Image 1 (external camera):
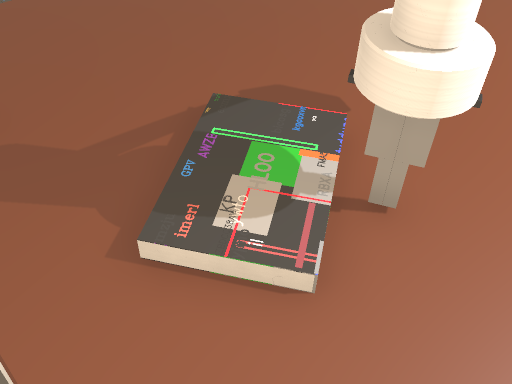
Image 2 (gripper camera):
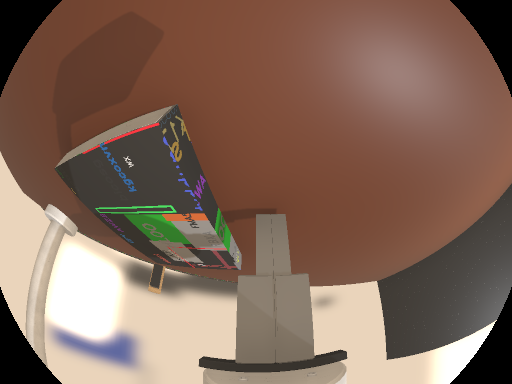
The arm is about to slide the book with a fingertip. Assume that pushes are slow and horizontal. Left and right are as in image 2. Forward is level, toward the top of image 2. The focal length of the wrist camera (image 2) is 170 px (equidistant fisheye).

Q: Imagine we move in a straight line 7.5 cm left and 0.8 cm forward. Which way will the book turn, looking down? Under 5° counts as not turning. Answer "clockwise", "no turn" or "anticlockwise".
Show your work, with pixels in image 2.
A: The push goes from (270, 216) to (176, 209).
In image 2, it goes mostly left.
The center of mass is at (157, 225). Projected to the push's height, it's at (158, 221).
The push's line passes above the center of mass.
Pushing left, above the center of mass, turns it counterclockwise.
Answer: anticlockwise
